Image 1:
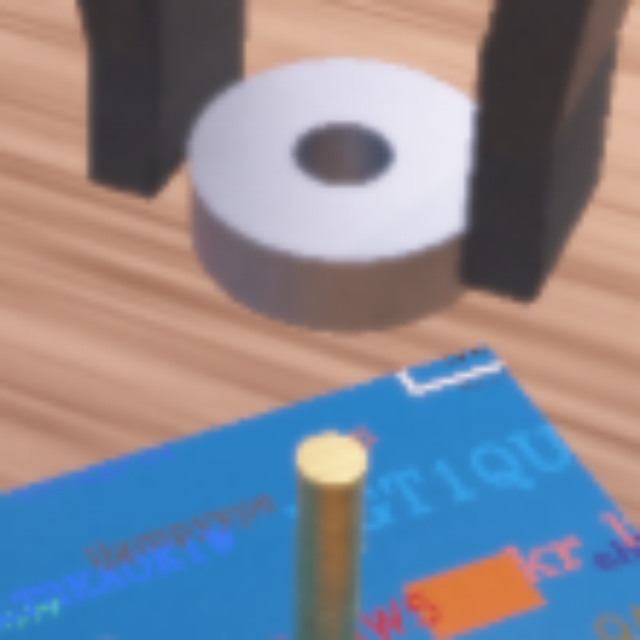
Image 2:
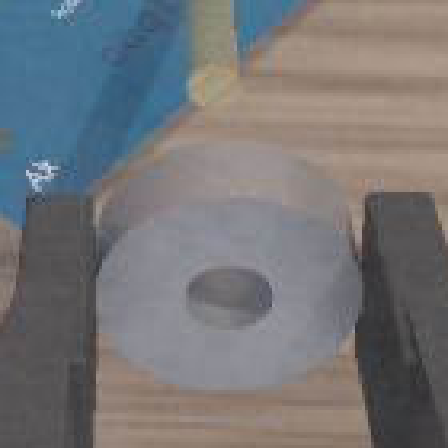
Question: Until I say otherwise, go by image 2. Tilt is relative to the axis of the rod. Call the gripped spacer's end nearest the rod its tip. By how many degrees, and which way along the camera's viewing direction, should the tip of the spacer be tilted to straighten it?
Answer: 2° away from the camera
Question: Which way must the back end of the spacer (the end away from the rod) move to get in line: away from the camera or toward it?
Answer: Toward it
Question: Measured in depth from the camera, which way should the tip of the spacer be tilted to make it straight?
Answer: Away from the camera
